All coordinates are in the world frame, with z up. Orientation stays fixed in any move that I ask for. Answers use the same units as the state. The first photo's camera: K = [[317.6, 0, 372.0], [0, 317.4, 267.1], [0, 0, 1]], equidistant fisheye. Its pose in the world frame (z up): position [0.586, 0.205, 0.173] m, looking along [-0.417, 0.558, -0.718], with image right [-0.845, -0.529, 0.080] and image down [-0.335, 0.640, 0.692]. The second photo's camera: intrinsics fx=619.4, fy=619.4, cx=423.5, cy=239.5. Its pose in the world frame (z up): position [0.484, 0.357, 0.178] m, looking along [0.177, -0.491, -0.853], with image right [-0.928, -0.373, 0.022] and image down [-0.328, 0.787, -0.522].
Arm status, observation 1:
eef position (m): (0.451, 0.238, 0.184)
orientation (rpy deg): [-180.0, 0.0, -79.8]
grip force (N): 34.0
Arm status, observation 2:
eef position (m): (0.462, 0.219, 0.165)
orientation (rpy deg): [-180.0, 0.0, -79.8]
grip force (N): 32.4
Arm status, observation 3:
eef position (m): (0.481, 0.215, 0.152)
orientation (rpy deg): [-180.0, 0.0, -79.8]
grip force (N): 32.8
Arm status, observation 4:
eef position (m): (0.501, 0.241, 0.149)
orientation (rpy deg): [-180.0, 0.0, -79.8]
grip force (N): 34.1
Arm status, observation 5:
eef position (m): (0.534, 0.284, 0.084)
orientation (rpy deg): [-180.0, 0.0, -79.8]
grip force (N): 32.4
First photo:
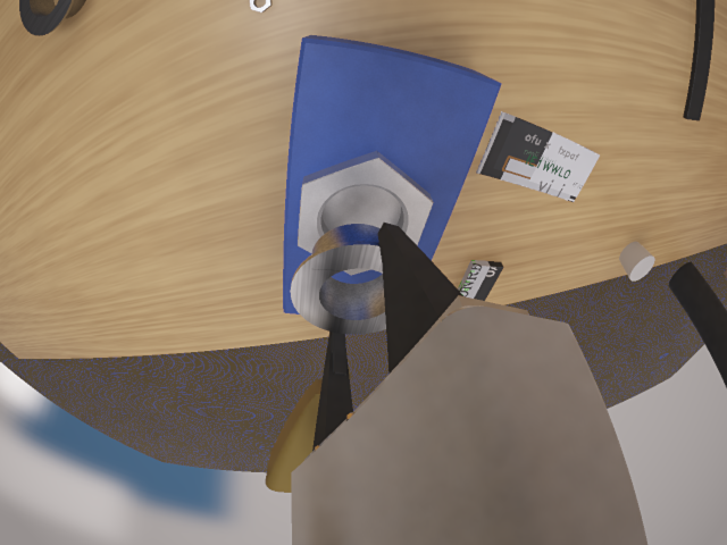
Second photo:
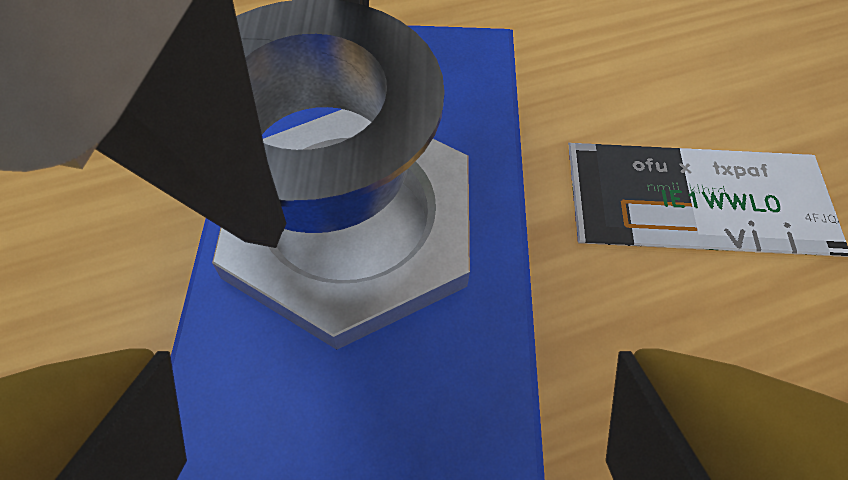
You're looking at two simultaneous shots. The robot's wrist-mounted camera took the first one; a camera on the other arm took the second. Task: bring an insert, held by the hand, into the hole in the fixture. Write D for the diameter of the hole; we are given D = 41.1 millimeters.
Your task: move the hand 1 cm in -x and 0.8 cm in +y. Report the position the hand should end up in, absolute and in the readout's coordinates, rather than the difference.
(0.524, 0.292, 0.084)
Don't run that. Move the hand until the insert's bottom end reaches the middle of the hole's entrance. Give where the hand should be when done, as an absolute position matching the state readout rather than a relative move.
(0.532, 0.280, 0.061)
